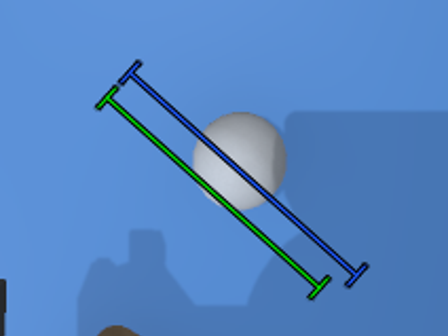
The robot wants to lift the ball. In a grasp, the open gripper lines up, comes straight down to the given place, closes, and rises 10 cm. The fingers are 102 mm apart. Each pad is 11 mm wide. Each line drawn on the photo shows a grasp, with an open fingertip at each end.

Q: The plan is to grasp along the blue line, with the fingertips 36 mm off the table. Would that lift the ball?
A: No.
